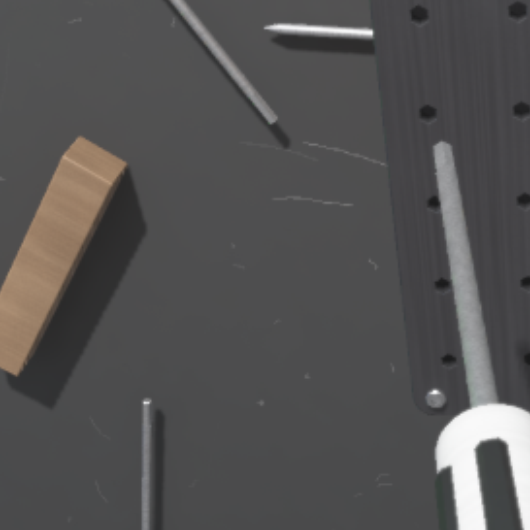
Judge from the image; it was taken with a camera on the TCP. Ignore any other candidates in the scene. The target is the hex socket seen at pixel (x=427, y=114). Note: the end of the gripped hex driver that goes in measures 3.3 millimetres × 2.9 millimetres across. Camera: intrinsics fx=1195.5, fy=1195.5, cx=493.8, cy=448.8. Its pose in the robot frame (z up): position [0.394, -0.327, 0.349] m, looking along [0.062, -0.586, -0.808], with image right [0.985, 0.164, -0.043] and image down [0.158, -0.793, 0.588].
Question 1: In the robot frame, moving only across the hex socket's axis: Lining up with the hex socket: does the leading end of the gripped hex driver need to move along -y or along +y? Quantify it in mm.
8.4 mm -y

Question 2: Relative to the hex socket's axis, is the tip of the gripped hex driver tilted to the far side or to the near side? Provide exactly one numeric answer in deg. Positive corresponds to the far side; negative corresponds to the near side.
2

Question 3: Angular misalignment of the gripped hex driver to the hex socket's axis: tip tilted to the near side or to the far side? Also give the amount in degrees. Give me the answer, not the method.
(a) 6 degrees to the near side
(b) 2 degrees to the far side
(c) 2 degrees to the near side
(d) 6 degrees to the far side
b

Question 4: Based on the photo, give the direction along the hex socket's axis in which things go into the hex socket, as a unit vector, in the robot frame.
[0.00, 0.00, -1.00]

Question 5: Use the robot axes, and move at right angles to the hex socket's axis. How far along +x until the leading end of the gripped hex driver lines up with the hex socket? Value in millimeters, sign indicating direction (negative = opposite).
-4.6

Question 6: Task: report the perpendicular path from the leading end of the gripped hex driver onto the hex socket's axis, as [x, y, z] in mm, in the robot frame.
[-4.6, -8.4, 0.0]

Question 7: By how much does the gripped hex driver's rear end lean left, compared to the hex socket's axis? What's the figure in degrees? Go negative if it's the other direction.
-8

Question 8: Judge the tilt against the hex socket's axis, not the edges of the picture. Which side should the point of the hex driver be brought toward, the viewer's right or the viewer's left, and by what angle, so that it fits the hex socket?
The viewer's right, 8°

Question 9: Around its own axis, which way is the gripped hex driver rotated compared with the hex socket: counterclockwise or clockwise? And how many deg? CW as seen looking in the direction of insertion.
Hard to tell from this view: somewhere between 14 degrees clockwise and 15 degrees counterclockwise. I'd look again from closer, or from another side.

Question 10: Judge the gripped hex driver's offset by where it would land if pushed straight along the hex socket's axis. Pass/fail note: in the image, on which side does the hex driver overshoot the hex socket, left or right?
Right

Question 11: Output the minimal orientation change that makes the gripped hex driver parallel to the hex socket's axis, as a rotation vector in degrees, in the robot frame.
[1, -8, 0]

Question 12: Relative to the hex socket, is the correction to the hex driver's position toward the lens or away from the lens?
Away from the lens
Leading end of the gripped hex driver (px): [442, 149]
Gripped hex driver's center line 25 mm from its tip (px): [452, 213]
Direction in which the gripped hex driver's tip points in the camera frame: [-0.10, -0.59, 0.80]
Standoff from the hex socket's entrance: 36.5 mm
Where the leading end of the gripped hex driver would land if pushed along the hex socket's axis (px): [457, 77]
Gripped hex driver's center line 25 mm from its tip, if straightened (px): [429, 213]
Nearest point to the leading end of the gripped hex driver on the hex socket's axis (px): [409, 191]
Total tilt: 8 degrees
